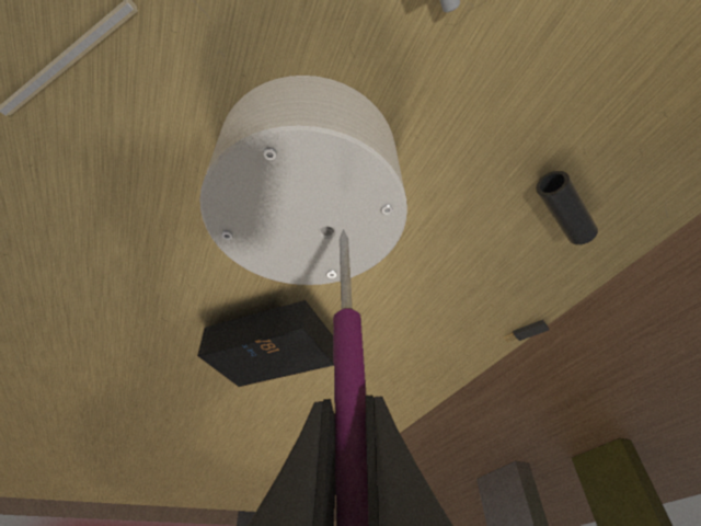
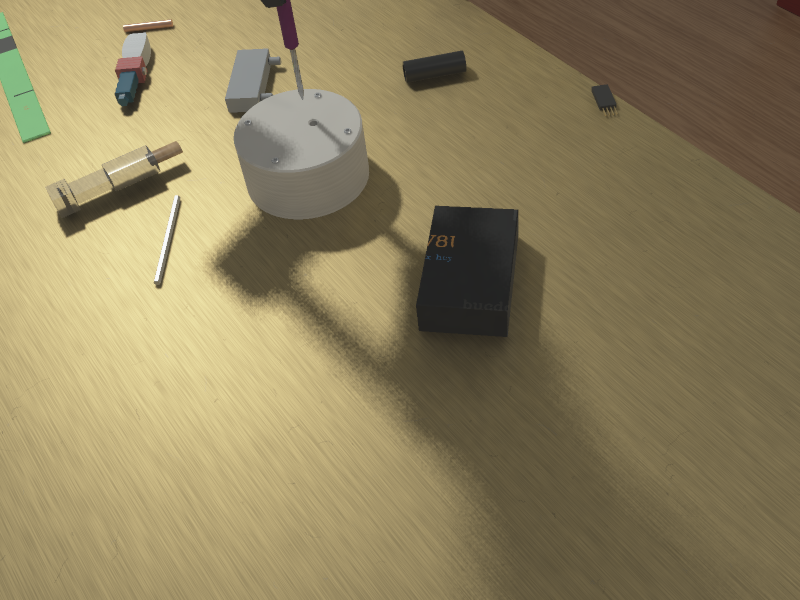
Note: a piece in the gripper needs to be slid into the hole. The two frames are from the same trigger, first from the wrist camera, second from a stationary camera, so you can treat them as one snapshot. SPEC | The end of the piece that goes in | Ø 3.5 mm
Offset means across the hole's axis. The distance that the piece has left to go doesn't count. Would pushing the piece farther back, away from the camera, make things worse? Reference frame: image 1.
No

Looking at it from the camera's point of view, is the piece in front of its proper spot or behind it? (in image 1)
front

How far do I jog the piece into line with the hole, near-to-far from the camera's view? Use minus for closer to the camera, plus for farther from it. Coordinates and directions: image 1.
+10.5 mm

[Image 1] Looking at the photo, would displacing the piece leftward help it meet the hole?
Yes

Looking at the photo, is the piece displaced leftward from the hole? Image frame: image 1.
No
